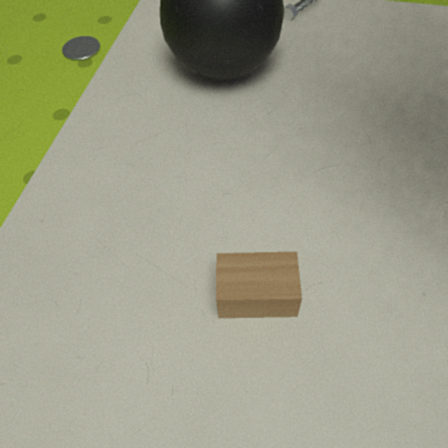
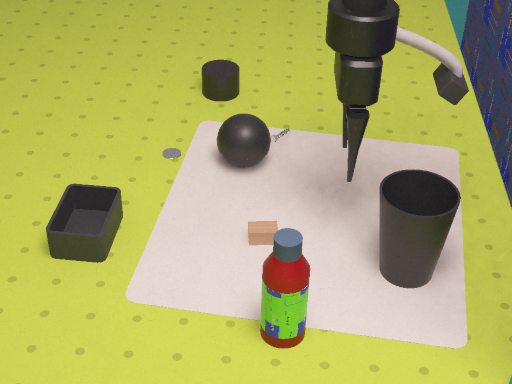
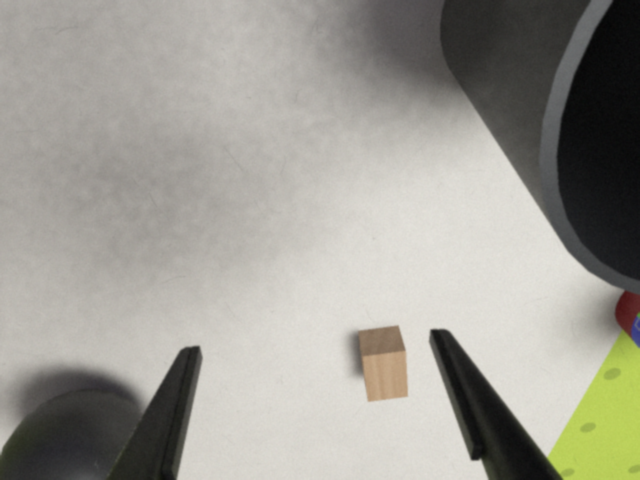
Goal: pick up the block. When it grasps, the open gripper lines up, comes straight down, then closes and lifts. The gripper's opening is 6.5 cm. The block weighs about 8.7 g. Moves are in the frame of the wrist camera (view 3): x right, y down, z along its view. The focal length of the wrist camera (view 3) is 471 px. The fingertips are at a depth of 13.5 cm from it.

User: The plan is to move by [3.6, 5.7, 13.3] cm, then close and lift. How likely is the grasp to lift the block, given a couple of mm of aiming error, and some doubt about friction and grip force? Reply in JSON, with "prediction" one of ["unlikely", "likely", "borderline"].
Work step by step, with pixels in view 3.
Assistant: Open fingertips: [324, 396] and [437, 388]
Their height above the table: 0.8 cm
Way in: clear.
Between the pads: nothing. They close 0.3 cm to the side of it.
Answer: {"prediction": "unlikely"}
